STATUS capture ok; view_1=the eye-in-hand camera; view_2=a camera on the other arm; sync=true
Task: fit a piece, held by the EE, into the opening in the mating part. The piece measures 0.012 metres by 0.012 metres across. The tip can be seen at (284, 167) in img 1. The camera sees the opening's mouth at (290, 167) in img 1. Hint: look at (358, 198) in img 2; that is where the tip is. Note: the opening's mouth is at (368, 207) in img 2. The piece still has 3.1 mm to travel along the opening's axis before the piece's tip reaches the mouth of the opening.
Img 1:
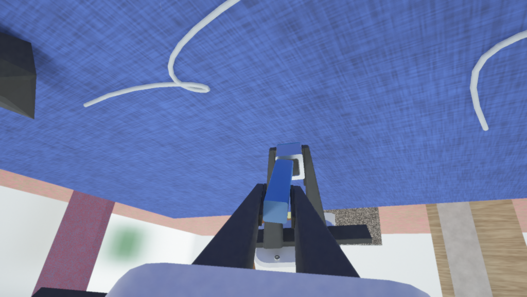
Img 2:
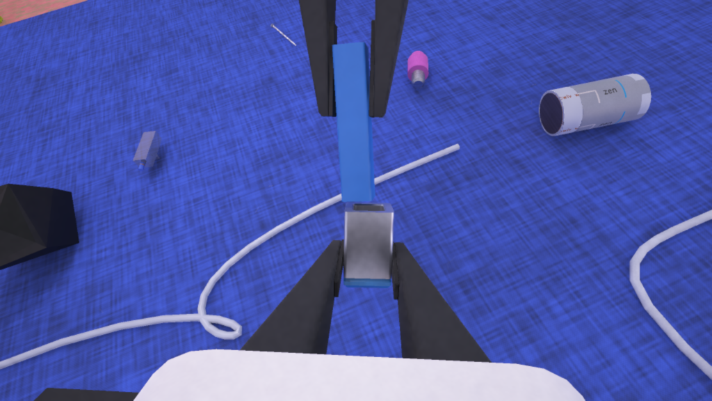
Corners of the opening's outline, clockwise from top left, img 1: (280, 160), (298, 158), (299, 175), (282, 176)
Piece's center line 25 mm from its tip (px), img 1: (281, 183)
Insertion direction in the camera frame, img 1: [0.08, -0.31, 0.95]
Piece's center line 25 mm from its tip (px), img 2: (355, 135)
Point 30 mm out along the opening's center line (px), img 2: (370, 130)
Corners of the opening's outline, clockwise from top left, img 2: (353, 203), (383, 204), (385, 210), (353, 210)
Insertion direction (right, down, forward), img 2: [-0.02, 0.98, 0.19]
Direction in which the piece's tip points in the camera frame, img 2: [0.05, 0.98, 0.18]
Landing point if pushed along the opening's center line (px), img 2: (358, 206)
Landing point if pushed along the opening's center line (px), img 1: (284, 166)
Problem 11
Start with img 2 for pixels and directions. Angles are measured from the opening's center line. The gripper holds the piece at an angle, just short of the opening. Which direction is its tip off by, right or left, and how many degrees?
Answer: Right, 4 degrees
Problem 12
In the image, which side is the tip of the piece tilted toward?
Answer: Right
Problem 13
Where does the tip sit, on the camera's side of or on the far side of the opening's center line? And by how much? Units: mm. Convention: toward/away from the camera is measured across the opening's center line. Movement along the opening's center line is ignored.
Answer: 2 mm to the far side
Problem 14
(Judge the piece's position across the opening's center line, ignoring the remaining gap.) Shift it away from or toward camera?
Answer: Toward
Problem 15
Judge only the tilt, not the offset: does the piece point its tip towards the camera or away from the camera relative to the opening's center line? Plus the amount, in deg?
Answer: 0 deg
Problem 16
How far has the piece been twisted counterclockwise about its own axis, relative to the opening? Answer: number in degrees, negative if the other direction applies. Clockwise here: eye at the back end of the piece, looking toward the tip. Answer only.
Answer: -9
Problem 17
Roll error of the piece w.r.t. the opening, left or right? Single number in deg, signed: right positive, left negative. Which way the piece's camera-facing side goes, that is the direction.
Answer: -9
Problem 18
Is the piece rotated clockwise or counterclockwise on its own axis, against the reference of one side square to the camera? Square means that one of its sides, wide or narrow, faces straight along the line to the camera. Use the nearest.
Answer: Clockwise
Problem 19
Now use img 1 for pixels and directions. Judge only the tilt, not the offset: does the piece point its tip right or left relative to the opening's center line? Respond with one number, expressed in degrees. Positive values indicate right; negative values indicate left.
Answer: +4
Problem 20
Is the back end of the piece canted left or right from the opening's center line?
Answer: Left
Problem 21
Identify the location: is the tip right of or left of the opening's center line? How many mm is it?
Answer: 4 mm left
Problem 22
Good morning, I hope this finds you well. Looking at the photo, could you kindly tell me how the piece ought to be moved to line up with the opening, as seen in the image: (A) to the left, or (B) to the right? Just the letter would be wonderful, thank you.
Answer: B
